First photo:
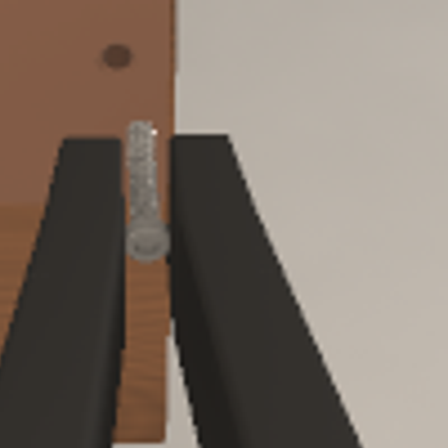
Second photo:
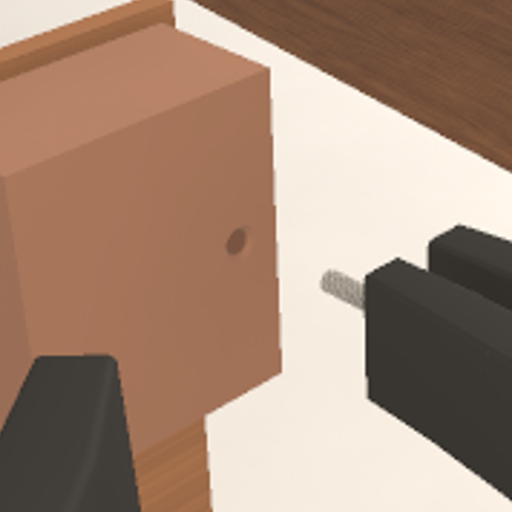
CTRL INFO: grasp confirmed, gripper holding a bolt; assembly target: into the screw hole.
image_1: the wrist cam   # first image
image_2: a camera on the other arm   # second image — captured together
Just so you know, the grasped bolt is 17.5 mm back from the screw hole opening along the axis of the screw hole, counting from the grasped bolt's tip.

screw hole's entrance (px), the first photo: (117, 60)
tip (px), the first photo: (140, 130)
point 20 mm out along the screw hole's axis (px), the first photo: (120, 136)
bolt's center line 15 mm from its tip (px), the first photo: (144, 195)
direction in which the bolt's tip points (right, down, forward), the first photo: [-0.02, -0.67, 0.74]
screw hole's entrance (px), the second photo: (240, 244)
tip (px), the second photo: (328, 279)
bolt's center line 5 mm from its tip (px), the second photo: (350, 291)
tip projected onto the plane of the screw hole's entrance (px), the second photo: (253, 242)
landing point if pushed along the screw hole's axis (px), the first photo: (136, 64)
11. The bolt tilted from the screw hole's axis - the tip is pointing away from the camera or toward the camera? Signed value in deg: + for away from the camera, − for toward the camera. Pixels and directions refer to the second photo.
0
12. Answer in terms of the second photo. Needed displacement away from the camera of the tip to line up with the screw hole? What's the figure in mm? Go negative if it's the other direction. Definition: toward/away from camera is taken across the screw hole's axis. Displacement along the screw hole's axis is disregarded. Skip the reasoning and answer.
-3
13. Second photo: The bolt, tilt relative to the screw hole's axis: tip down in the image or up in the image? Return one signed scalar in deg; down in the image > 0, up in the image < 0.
0
